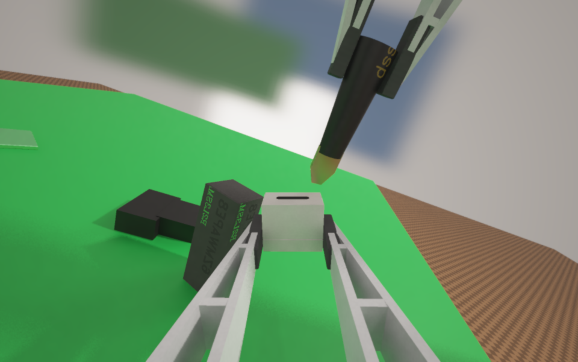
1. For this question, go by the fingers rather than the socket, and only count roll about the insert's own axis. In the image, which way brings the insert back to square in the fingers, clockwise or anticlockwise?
clockwise

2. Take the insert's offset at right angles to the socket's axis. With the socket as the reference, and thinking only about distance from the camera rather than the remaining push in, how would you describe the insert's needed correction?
Closer to the camera

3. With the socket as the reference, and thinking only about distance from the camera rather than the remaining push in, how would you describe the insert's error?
Further from the camera than the target

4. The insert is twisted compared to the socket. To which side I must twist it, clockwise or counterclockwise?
Clockwise

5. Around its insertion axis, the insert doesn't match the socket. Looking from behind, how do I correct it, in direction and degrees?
Clockwise by 14.5°

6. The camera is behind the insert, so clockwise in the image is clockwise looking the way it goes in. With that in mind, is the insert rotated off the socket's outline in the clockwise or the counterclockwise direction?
It's rotated off in the counterclockwise direction.

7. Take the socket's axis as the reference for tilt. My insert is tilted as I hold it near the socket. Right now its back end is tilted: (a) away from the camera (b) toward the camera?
b

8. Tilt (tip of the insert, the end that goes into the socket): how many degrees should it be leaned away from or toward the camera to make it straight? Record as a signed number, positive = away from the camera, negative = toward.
-6.2°

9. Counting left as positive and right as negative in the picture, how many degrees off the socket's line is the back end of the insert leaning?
-20.5°

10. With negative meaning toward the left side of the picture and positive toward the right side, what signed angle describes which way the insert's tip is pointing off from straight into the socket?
-20.5°

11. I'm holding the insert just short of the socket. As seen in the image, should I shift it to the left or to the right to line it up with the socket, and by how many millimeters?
To the left, 11 mm

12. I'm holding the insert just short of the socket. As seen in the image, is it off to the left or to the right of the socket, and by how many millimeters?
To the right, 11 mm
